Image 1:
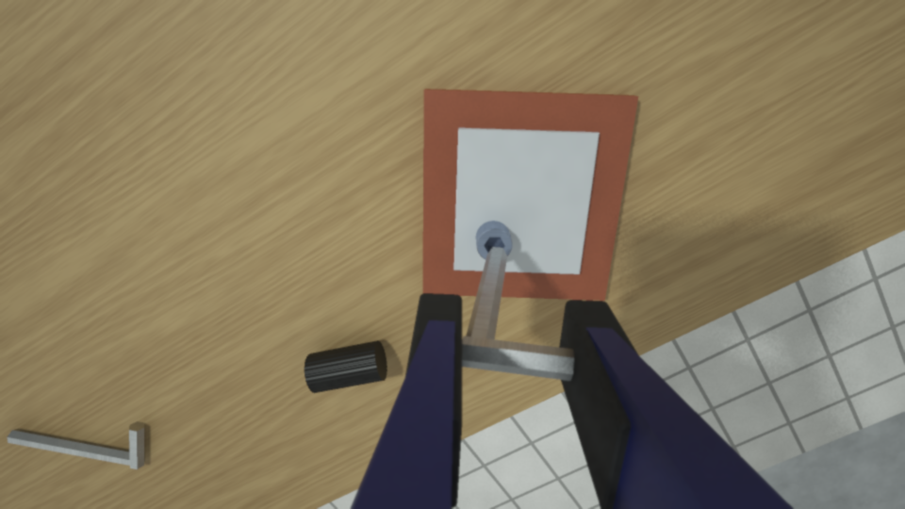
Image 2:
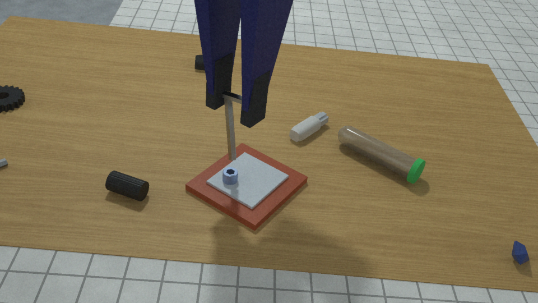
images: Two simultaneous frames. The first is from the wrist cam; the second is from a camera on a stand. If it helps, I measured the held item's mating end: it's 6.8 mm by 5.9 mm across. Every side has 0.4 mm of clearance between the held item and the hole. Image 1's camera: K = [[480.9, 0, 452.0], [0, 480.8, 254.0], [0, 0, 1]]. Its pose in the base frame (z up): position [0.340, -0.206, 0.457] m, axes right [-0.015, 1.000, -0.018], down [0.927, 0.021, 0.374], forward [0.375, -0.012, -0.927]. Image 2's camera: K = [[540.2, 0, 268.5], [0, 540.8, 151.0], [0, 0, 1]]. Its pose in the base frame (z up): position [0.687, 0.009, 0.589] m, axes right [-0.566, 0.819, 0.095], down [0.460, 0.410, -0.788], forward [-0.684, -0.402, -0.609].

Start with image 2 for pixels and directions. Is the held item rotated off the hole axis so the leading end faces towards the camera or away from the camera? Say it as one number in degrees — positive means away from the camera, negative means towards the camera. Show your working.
If it were straight, the held item would be seen about 51° from end-on
It's seen about 56° from end-on
Its back end leans 56 - 51 = 5° away from the camera, so its leading end points towards the camera
Answer: -5
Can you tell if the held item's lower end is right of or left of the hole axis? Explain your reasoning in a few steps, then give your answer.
Leading end at (232, 158), hole at (230, 171)
Gap along the axis ≈ 12.9 mm
Pushed straight in, it lands at (231, 170)
Its miss has a component of 1.2 px right
Scale that way ≈ 1.19 px/mm
Offset = 1.2 / 1.19 = 1.0 mm
Answer: right
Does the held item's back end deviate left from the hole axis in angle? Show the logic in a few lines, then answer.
Leading end at (232, 158)
50 mm back along its center line: (228, 105)
If it were straight, that would be at (236, 108)
The difference has a component of 7.6 px left
At about 1.29 px/mm, that's 7.6 / 1.29 = 5.9 mm
Its back end leans asin(5.9 / 50) = 7° that way, so its leading end points right
Answer: yes
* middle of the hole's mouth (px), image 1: (494, 245)
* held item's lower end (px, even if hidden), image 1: (497, 255)
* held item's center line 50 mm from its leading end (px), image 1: (481, 332)
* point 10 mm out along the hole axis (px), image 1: (496, 256)
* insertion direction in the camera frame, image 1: [0.02, -0.37, 0.93]
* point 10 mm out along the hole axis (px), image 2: (231, 162)
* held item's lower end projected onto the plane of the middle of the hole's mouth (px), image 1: (494, 241)
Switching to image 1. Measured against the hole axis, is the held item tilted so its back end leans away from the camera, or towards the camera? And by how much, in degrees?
towards, 2°
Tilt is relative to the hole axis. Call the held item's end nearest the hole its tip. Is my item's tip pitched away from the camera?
Yes.
